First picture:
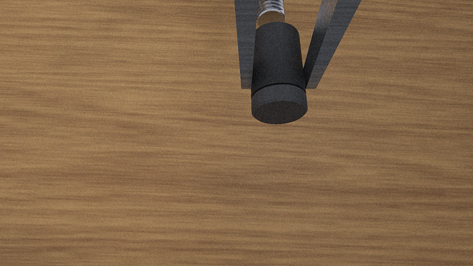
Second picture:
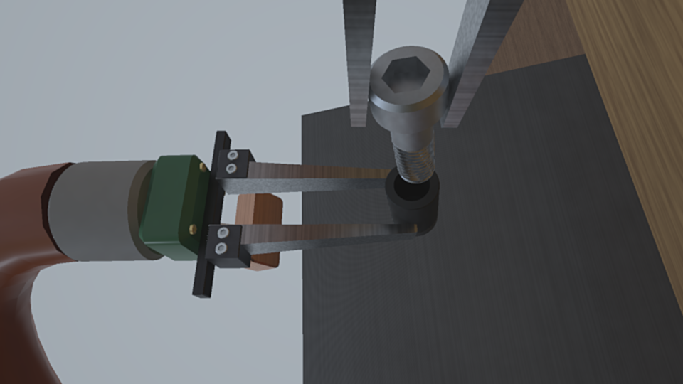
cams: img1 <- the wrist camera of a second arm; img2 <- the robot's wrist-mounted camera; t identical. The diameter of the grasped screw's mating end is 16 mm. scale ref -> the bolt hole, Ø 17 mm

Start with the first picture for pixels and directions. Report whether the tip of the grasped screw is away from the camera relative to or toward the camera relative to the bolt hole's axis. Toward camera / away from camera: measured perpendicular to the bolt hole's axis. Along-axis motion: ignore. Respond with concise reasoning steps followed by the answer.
The first picture: tip at [270, 21], bolt hole at [274, 40]
The second picture: tip at [416, 167], bolt hole at [411, 184]
Let g be the gap along the axis, d the offset away from the first picture's camera, and s the offset to the right in the first picture
s ≈ -1.1 mm
In the first picture it looks 10.1 mm out along the axis: 0.75 g - 0.66 d = 10.1
In the second picture it looks 2.6 mm across the axis (right is positive): 0.98 d - 0.18 s = 2.6
Solving: g = 15.6 mm, d = 2.5 mm
Answer: away
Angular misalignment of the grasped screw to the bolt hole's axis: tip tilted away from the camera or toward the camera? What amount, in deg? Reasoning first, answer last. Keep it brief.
Tip at [270, 21]
10 mm back along its center line: [270, 7]
If it were straight, that would be at [270, 7]
The difference has a component of 0.3 px toward the camera
At about 1.43 px/mm, that's 0.3 / 1.43 = 0.2 mm
Its rear end leans asin(0.2 / 10) = 1° that way, so its tip points away from the camera
Answer: away, 1 degree
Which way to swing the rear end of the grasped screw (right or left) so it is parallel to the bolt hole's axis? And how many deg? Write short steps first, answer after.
Tip at [270, 21]
10 mm back along its center line: [270, 7]
If it were straight, that would be at [270, 7]
The difference has a component of 0.1 px right
At about 1.79 px/mm, that's 0.1 / 1.79 = 0.1 mm
Its rear end leans asin(0.1 / 10) = 1° that way, so its tip points left
Answer: left, 1 degree
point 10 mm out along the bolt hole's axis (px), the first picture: [273, 25]
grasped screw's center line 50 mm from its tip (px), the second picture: [408, 97]
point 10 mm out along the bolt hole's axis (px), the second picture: [410, 175]
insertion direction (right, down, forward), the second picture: [0.20, 0.40, 0.90]
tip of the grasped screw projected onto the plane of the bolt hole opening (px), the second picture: [417, 182]
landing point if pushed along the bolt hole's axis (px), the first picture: [272, 43]
